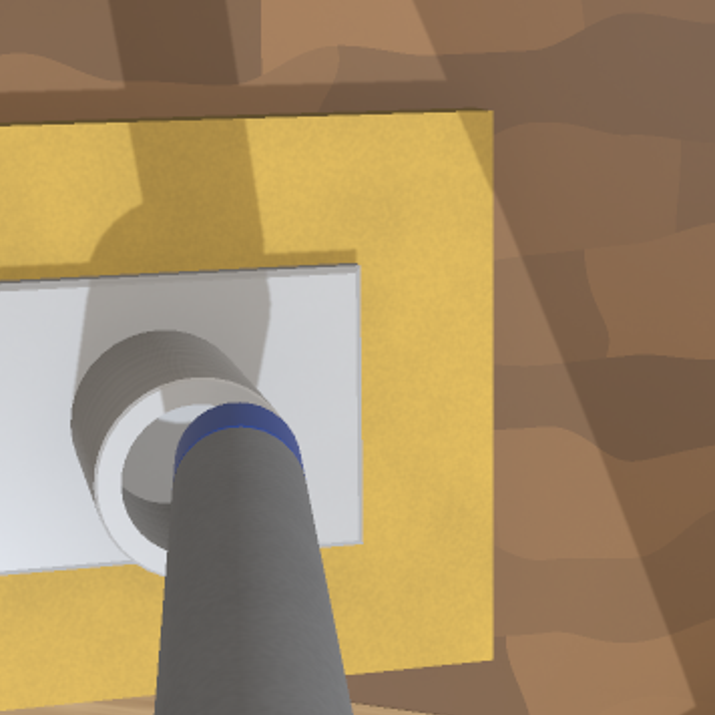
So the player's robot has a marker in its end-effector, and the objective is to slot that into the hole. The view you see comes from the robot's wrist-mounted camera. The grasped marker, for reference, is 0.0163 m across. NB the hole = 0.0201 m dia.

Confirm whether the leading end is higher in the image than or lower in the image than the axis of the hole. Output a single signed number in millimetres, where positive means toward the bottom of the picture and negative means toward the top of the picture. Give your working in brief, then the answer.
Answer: Leading end at (237, 462), hole at (198, 480)
Gap along the axis ≈ 2.5 mm
Pushed straight in, it lands at (234, 457)
Its miss has a component of 21.0 px toward the top of the picture
Scale that way ≈ 7.51 px/mm
Offset = 21.0 / 7.51 = 2.8 mm
Final answer: -2.8
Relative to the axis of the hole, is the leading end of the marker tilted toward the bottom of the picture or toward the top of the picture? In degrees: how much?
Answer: 0 deg
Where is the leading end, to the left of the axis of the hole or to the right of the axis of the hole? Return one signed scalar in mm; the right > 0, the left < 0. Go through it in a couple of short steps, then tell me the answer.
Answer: Leading end at (237, 462), hole at (198, 480)
Gap along the axis ≈ 2.5 mm
Pushed straight in, it lands at (234, 457)
Its miss has a component of 36.1 px to the right
Scale that way ≈ 7.61 px/mm
Offset = 36.1 / 7.61 = 4.7 mm
Final answer: +4.7
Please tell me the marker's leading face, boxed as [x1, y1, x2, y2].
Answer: [182, 408, 293, 515]
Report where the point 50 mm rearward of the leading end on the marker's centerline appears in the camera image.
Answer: (246, 601)
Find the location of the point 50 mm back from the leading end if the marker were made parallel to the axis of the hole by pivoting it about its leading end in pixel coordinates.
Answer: (334, 597)
